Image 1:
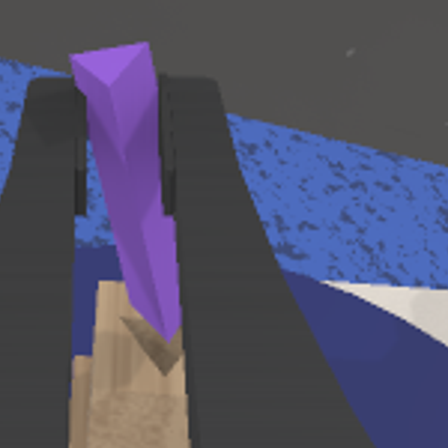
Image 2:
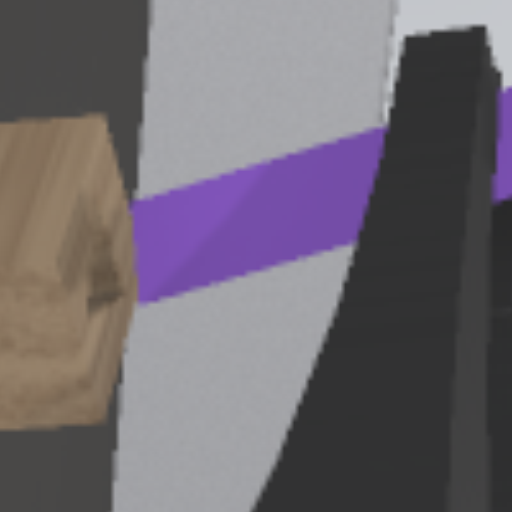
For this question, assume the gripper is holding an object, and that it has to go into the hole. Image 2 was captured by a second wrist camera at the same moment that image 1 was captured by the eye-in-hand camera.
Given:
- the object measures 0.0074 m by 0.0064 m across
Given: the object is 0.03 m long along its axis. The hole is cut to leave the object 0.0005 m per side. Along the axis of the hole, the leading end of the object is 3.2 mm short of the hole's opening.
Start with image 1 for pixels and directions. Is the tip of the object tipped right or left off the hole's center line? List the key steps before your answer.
Tip at (166, 312)
30 mm back along its center line: (109, 64)
If it were straight, that would be at (195, 60)
The difference has a component of 84.7 px left
At about 11.0 px/mm, that's 84.7 / 11.0 = 7.7 mm
Its rear end leans asin(7.7 / 30) = 15° that way, so its tip points right
=> Right
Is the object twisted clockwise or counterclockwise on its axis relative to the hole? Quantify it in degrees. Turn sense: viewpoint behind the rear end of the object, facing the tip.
2 deg counterclockwise
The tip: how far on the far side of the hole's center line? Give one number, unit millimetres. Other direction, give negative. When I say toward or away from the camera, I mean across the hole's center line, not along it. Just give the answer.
0.0
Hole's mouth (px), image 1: (164, 336)
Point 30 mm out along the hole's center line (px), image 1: (192, 90)
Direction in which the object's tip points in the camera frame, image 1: [0.19, 0.88, 0.44]
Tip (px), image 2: (150, 262)
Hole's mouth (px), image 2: (103, 266)
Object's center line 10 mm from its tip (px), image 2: (284, 222)
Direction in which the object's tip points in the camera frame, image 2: [-0.94, 0.30, 0.19]
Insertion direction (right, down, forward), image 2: [-1.00, 0.08, 0.05]
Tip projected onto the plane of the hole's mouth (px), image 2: (103, 265)
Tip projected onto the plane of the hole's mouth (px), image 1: (163, 336)
